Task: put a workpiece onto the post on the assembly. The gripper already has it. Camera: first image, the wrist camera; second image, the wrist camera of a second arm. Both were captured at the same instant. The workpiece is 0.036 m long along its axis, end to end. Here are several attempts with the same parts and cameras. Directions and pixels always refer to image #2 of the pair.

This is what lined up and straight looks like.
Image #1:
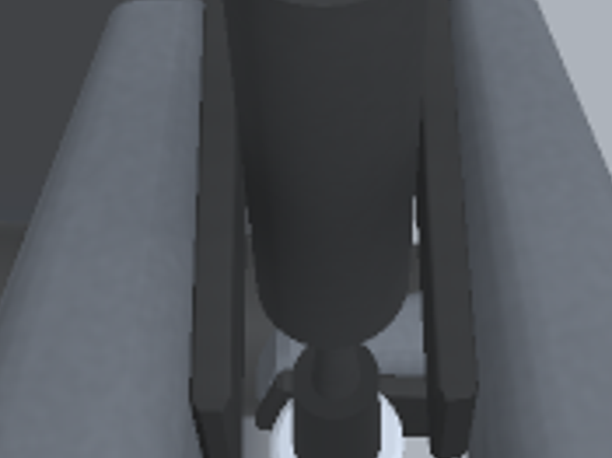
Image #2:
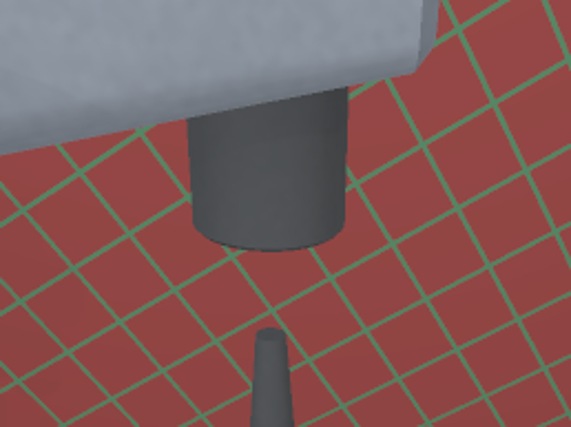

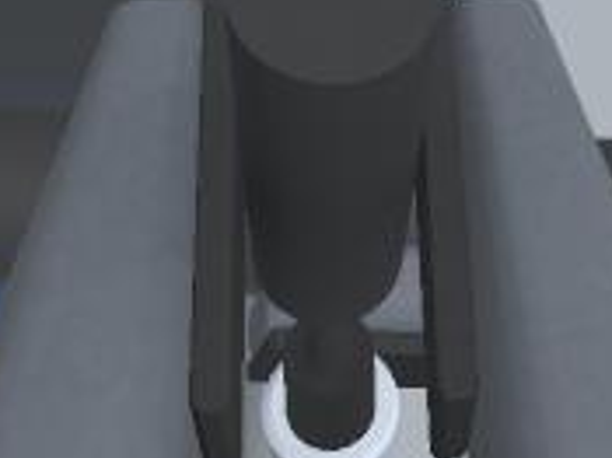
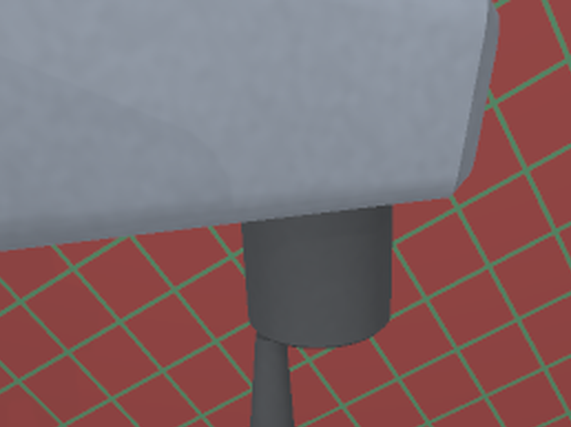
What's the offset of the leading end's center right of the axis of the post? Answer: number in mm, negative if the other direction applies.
3.3
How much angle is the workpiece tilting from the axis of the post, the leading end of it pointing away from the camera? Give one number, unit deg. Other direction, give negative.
1.0
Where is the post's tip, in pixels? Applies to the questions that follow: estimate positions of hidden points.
(270, 334)
